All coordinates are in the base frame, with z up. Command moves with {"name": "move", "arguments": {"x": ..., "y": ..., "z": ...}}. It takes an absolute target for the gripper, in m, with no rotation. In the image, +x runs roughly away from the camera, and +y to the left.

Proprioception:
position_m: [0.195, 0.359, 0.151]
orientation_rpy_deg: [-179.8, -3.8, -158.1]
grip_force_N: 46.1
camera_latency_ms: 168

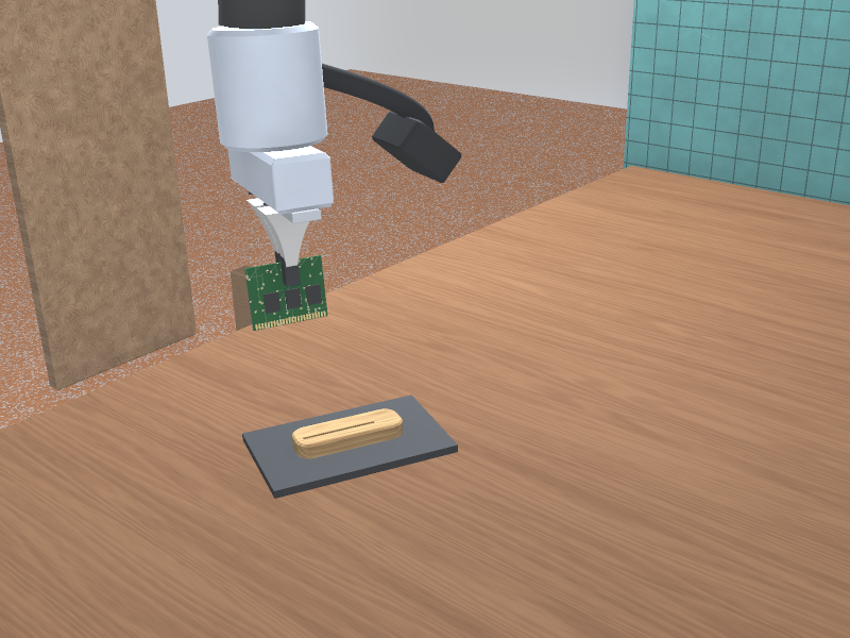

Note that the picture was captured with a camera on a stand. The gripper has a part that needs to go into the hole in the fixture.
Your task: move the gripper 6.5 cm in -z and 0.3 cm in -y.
{"name": "move", "arguments": {"x": 0.195, "y": 0.356, "z": 0.086}}

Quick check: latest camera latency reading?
168 ms
